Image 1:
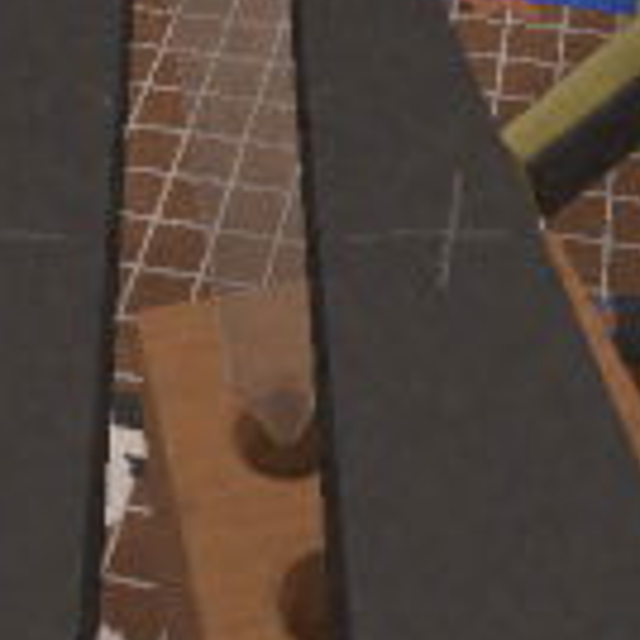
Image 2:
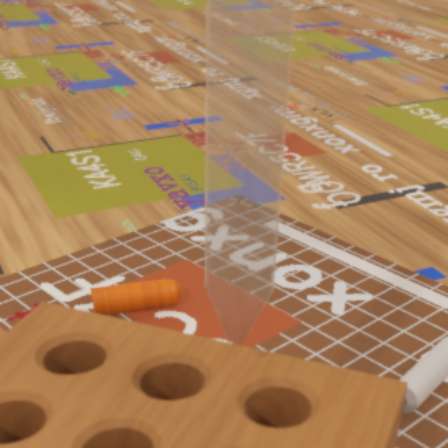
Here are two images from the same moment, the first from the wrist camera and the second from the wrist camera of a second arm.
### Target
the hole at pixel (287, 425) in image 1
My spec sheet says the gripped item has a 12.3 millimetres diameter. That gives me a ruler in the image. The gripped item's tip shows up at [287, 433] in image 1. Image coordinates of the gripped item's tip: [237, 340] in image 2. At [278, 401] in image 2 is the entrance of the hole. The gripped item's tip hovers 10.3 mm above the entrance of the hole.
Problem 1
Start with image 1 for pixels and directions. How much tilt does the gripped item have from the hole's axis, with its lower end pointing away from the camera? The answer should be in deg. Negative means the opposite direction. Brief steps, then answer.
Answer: If it were straight, the gripped item would be seen about 40° from end-on
It's seen about 40° from end-on
Its tail end leans 40 - 40 = 0°
=> 0
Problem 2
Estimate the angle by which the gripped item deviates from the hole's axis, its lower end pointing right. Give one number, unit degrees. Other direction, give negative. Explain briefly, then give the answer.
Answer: Lower end at [287, 433]
50 mm back along its center line: [242, 96]
If it were straight, that would be at [279, 93]
The difference has a component of 37.1 px left
At about 9.52 px/mm, that's 37.1 / 9.52 = 3.9 mm
Its tail end leans asin(3.9 / 50) = 4° that way, so its lower end points right
=> 4
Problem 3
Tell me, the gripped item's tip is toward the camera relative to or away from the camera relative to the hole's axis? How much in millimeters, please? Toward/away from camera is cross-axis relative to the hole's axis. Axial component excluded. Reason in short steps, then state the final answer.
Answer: Image 1: lower end at [287, 433], hole at [287, 425]
Image 2: lower end at [237, 340], hole at [278, 401]
Let g be the gap along the axis, d the offset away from image 1's camera, and s the offset to the right in image 1
s ≈ 0.0 mm
In image 1 it looks -0.7 mm out along the axis: 0.64 g + 0.77 d = -0.7
In image 2 it looks 11.1 mm out along the axis: 0.79 g - 0.31 d - 0.53 s = 11.1
Solving: g = 10.3 mm, d = -9.5 mm
=> 9.5 mm toward
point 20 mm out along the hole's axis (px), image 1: [284, 306]
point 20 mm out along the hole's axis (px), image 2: [282, 310]
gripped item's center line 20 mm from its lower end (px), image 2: [241, 236]
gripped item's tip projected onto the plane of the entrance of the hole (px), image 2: [237, 384]
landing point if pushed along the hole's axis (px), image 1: [288, 494]
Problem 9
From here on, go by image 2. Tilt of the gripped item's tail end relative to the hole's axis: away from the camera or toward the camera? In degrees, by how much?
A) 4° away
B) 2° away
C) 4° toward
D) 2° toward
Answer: A
